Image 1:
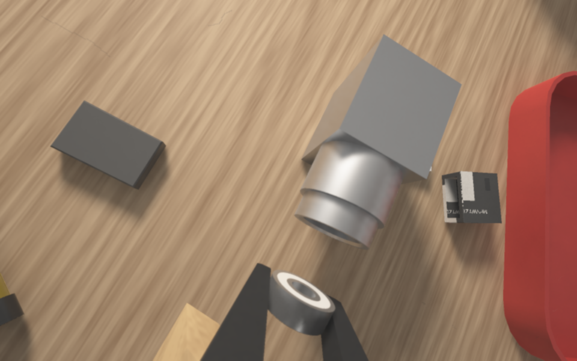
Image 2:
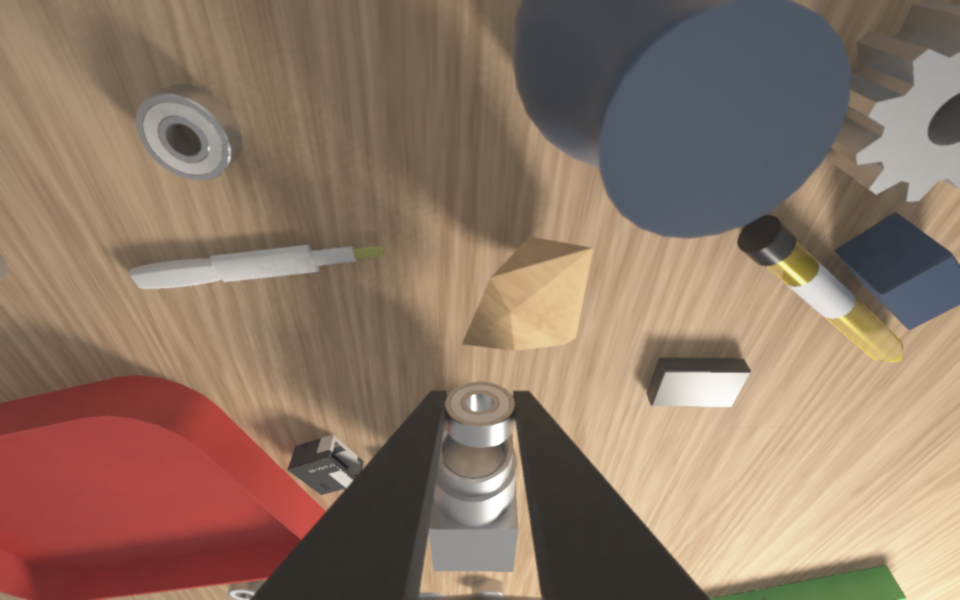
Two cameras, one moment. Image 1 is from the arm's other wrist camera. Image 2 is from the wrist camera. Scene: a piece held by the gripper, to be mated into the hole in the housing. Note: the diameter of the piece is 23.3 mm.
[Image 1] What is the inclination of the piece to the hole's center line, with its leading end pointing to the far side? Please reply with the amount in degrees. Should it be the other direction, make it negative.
-12

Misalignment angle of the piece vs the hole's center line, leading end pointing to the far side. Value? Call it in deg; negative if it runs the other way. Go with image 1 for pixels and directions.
-12

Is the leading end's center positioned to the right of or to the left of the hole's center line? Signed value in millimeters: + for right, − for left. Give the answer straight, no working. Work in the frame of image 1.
-0.5

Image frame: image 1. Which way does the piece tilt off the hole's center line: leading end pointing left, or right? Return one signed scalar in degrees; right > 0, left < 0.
4

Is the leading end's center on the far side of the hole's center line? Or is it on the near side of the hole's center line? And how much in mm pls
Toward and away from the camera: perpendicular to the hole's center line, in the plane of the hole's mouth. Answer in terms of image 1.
Near side, 5.3 mm

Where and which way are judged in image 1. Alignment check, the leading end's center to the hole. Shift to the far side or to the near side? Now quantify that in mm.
Far side, 5.3 mm
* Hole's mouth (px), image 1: (330, 232)
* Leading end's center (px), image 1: (303, 289)
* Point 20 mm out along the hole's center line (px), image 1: (307, 284)
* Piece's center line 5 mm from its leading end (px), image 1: (296, 302)
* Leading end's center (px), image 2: (479, 422)
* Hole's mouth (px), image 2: (473, 446)
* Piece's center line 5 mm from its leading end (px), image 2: (479, 410)
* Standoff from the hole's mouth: 21.7 mm
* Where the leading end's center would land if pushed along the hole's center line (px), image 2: (479, 458)
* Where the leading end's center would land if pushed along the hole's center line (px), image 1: (329, 229)

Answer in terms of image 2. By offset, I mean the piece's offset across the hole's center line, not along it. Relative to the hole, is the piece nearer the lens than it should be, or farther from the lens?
Nearer

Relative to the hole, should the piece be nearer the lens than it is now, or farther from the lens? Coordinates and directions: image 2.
Farther
